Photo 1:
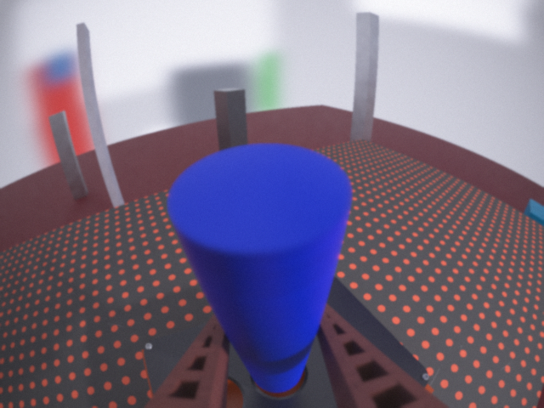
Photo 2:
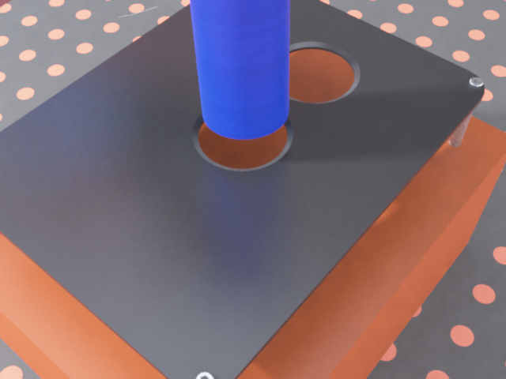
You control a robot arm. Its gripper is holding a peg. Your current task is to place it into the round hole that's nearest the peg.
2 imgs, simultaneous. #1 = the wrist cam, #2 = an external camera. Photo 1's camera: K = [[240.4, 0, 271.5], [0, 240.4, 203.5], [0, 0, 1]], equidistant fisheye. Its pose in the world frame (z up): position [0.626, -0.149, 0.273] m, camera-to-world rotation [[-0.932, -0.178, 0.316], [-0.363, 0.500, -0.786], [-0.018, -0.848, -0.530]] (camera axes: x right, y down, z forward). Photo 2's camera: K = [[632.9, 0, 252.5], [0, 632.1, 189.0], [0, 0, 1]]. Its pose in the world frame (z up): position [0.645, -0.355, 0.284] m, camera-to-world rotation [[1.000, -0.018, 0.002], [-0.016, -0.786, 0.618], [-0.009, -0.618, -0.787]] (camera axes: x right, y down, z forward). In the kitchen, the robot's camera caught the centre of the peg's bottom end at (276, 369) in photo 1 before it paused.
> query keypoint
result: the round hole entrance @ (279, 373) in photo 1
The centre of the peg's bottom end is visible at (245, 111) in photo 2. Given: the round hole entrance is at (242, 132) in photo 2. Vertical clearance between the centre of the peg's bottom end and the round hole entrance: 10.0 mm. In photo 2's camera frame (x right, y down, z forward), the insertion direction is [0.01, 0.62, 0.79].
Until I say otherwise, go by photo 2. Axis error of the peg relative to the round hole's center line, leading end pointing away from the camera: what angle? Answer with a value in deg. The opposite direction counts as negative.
-6

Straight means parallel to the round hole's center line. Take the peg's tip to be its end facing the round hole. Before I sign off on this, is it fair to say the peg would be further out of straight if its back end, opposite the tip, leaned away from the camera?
Yes

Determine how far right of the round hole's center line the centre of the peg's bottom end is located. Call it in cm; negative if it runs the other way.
+0.13

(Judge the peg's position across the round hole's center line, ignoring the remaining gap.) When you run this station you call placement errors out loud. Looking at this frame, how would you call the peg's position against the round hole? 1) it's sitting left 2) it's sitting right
2

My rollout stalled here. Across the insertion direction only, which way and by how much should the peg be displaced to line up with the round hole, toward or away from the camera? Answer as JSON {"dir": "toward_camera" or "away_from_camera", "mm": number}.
{"dir": "toward_camera", "mm": 0.8}
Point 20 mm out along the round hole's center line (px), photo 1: (279, 363)
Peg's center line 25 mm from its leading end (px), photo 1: (275, 359)
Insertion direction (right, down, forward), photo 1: [0.02, 0.85, 0.53]
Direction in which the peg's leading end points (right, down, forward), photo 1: [0.04, 0.78, 0.62]
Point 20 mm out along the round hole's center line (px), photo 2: (241, 91)
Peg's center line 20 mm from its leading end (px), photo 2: (243, 63)
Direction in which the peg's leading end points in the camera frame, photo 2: [0.03, 0.70, 0.71]
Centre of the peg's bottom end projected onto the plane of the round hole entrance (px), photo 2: (246, 130)
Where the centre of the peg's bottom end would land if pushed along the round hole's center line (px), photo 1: (276, 374)

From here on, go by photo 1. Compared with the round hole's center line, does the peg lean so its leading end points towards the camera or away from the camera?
Away

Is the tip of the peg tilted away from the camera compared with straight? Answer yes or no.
yes

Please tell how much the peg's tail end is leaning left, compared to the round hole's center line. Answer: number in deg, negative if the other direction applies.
+1

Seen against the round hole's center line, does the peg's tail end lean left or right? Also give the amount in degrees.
1° left

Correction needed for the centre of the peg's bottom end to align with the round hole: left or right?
Right
